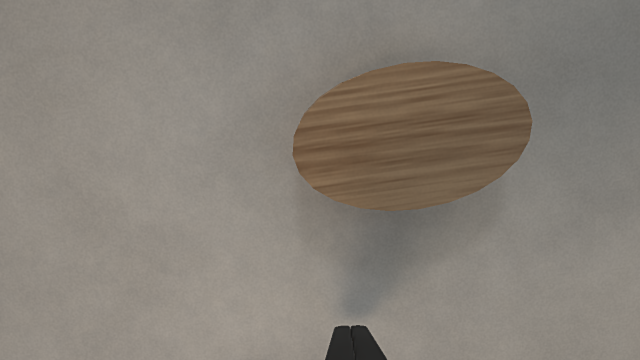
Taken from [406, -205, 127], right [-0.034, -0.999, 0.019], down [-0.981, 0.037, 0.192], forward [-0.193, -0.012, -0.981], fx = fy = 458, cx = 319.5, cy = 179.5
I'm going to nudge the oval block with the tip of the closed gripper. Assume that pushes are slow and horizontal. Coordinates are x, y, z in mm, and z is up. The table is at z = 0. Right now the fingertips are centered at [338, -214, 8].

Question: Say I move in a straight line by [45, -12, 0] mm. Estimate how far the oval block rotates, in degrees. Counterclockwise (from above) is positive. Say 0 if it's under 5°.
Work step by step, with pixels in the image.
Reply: The push goes from [350, 333] to [393, 176].
In the image, it goes mostly up.
The center of mass is at [405, 135].
The push's line passes through the center of mass.
Pushing up, through the center of mass, slides it with almost no turn.
Answer: 0
